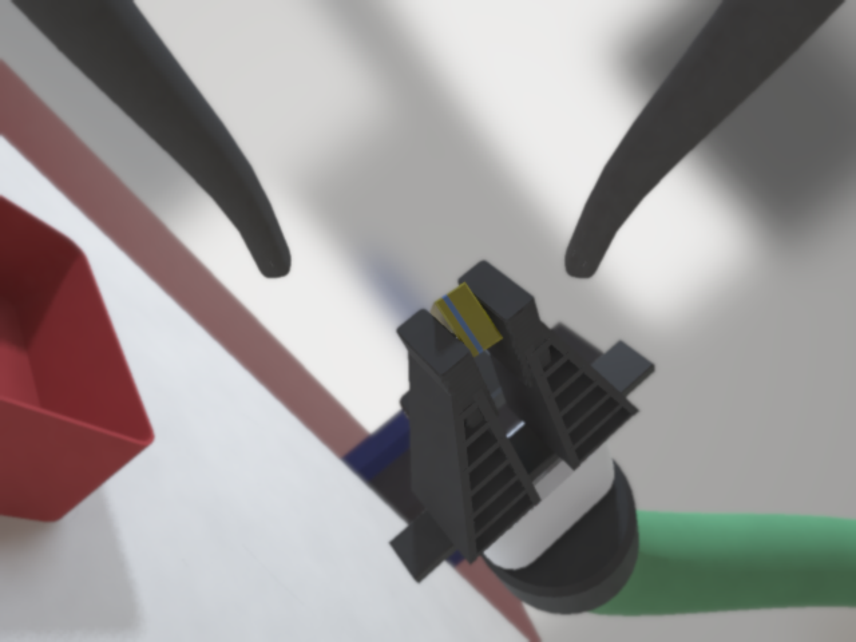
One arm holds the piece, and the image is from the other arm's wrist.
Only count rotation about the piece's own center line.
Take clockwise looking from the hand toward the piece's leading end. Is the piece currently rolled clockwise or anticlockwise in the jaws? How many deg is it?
Anticlockwise, 6 degrees
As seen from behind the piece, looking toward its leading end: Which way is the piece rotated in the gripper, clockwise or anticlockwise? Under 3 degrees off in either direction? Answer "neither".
Anticlockwise
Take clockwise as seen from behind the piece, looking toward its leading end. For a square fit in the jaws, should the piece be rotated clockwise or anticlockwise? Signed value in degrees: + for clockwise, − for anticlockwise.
+6
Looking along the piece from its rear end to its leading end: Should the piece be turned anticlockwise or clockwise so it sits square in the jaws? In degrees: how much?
Clockwise, 6 degrees
